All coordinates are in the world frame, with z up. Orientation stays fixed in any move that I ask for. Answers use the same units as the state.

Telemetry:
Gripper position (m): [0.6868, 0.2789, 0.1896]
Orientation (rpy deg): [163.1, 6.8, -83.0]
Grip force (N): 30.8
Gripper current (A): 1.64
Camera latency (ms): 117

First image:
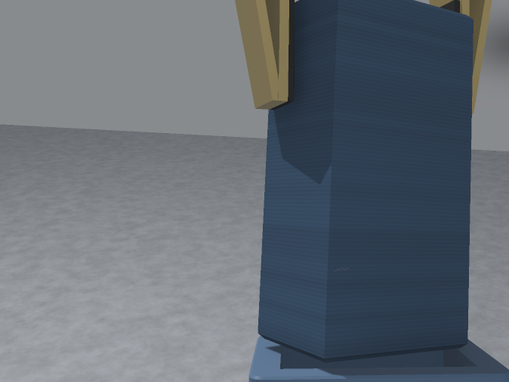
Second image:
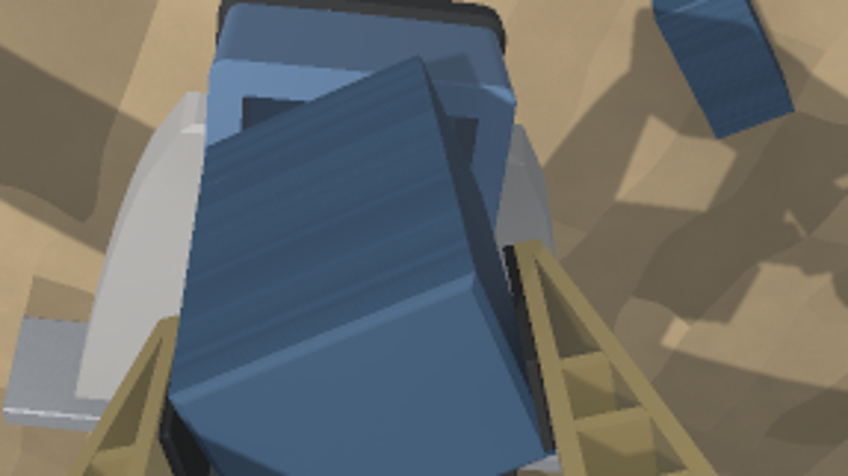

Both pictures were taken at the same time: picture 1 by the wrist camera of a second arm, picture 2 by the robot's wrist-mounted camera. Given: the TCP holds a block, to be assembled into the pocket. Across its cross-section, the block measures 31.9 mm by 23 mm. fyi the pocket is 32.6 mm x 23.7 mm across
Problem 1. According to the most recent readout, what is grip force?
30.8 N
